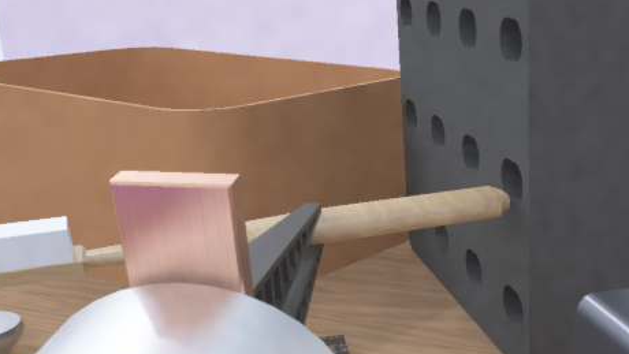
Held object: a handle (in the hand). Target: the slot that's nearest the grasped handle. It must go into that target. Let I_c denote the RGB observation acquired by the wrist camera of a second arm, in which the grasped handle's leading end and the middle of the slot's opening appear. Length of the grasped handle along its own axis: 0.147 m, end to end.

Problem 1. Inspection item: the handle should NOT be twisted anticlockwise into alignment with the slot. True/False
False
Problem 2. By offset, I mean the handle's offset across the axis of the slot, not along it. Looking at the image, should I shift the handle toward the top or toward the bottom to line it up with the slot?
Shift it toward the top of the image.
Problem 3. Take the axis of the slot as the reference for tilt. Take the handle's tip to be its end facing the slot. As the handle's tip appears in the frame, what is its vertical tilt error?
Tip tilted up
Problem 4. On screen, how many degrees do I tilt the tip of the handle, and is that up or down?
2°, down
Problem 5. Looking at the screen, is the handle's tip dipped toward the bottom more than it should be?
No
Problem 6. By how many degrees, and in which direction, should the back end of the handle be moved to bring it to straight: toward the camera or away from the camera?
3°, away from the camera
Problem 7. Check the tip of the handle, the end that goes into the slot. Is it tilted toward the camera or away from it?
Away from it
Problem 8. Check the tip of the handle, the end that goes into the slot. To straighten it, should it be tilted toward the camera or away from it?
Toward the camera
